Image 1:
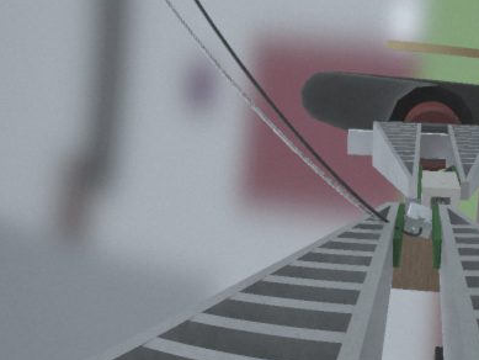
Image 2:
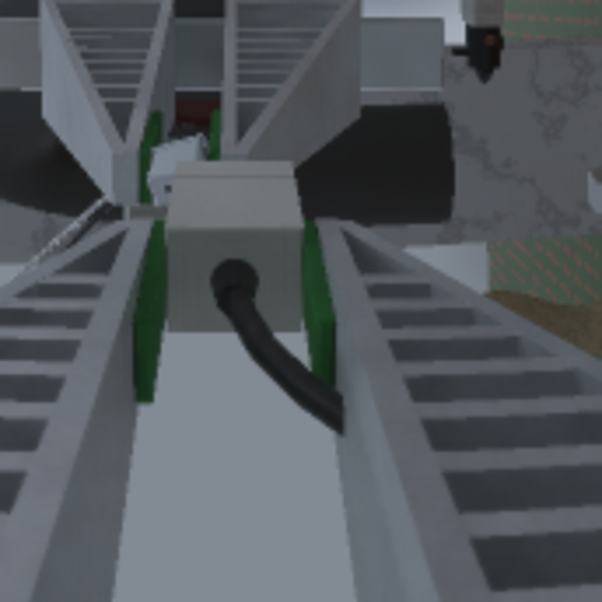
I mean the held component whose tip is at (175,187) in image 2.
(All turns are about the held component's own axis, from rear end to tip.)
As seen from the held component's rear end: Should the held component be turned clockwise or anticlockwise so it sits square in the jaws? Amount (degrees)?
16° anticlockwise
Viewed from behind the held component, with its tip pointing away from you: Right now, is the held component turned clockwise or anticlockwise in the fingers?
clockwise
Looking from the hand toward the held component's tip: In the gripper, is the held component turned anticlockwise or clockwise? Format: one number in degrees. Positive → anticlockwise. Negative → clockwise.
-16
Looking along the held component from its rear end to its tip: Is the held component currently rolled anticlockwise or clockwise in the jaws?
clockwise
